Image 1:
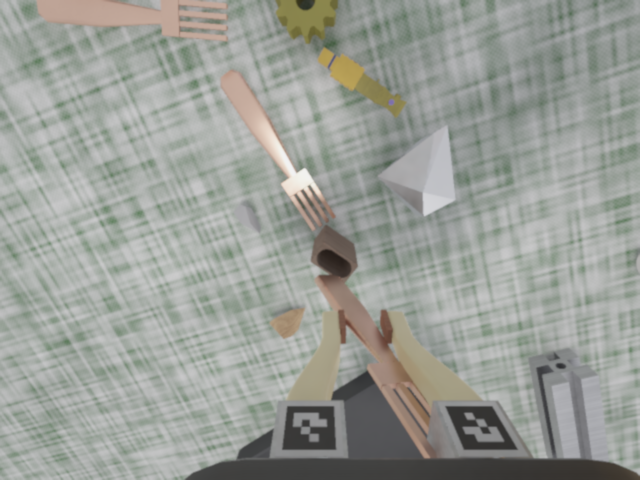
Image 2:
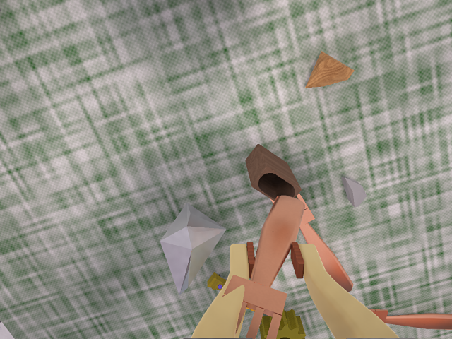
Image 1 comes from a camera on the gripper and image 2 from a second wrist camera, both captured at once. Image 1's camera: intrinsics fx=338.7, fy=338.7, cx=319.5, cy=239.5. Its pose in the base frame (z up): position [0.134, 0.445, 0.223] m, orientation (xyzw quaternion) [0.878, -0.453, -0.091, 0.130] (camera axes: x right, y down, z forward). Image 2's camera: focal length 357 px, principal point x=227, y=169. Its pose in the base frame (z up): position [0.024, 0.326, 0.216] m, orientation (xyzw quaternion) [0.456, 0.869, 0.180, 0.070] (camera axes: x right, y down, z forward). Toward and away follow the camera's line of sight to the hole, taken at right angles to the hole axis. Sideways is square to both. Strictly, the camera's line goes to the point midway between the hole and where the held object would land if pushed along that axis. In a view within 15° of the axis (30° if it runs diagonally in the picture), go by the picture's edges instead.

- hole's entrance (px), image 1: x=334, y=263
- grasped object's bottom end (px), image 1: x=325, y=276
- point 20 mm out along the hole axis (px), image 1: x=334, y=278
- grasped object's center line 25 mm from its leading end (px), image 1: x=342, y=299
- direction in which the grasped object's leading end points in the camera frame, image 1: [-0.31, -0.33, 0.89]
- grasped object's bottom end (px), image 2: x=291, y=199
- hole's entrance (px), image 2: x=276, y=188
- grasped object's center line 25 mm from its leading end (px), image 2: x=283, y=221
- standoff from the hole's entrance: 16 mm
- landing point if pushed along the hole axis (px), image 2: x=285, y=186
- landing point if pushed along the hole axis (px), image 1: x=326, y=265
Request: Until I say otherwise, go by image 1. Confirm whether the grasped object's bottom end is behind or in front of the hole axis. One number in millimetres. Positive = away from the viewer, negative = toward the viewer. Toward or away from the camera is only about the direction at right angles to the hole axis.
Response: 1
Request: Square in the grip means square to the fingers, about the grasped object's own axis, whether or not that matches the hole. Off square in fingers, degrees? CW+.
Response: +10°
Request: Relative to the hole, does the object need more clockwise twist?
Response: Yes.
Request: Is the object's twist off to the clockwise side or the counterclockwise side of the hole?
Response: counterclockwise
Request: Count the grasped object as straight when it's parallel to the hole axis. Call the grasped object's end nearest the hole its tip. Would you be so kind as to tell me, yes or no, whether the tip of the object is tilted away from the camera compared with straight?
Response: No
